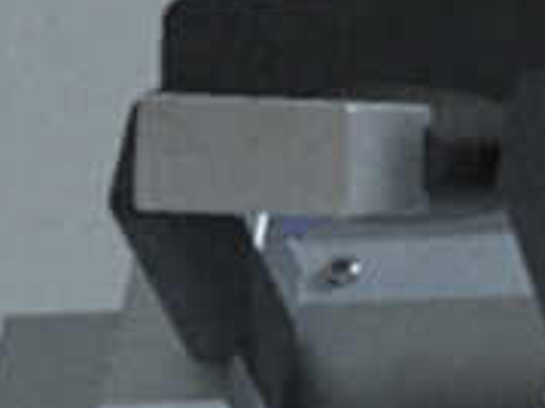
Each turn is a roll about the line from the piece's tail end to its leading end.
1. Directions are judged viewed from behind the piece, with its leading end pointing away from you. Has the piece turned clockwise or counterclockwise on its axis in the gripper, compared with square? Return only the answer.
counterclockwise

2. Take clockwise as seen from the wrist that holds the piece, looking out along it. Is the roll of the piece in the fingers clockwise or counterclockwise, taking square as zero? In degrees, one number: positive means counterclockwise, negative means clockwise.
5
